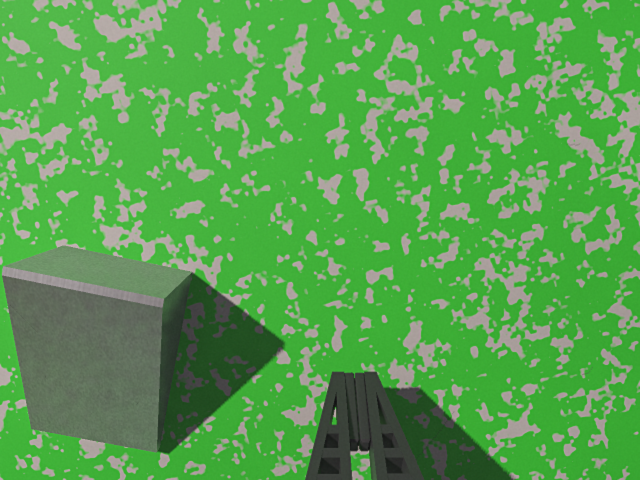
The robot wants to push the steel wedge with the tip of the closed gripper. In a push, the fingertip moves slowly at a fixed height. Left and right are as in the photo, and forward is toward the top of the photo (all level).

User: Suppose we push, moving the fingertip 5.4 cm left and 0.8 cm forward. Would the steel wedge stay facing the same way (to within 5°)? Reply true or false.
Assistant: true

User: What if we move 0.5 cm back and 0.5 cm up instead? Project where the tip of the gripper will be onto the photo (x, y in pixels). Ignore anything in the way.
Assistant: (355, 404)

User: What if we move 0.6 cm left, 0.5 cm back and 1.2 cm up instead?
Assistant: (333, 420)
